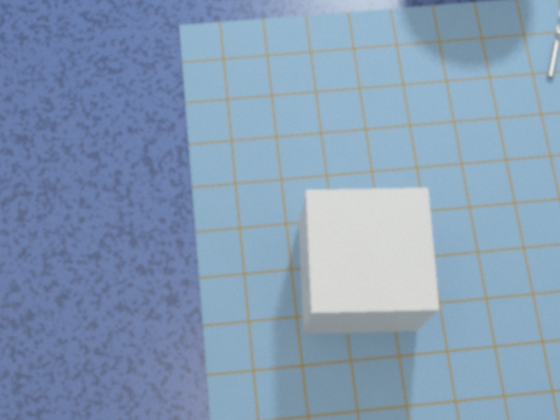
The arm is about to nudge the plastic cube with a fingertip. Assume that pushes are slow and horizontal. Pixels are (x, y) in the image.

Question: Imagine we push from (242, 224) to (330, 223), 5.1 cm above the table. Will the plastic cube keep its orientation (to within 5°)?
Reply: No
